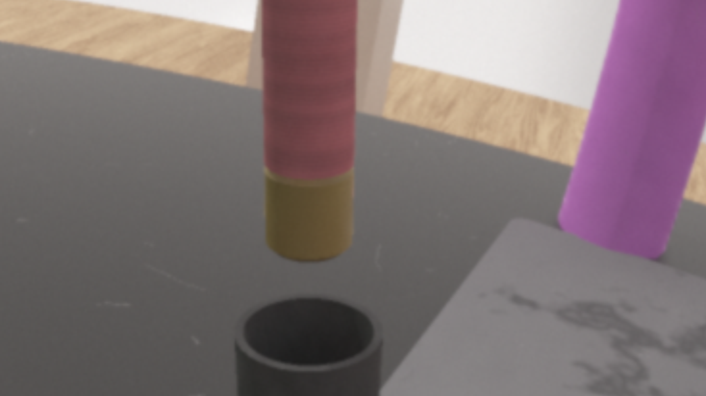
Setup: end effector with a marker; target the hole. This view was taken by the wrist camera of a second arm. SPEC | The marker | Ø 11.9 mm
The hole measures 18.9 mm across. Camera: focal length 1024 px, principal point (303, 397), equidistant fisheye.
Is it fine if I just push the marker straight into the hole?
Yes. It's lined up and straight, so slide it straight in.
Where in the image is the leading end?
(308, 246)
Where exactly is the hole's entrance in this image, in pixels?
(308, 330)
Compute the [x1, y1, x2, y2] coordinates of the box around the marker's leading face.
[273, 230, 344, 262]
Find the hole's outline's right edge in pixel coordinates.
(374, 330)
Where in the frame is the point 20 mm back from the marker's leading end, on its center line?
(309, 108)
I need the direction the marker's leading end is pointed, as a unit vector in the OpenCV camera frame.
[0.00, 0.82, 0.58]
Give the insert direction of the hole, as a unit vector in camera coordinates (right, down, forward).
[0.00, 0.82, 0.58]
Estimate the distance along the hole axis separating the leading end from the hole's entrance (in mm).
13.5
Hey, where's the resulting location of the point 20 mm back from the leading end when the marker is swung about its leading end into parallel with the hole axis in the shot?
(309, 108)
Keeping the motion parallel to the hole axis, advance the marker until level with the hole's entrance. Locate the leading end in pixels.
(308, 330)
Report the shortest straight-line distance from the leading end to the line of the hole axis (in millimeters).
0.0
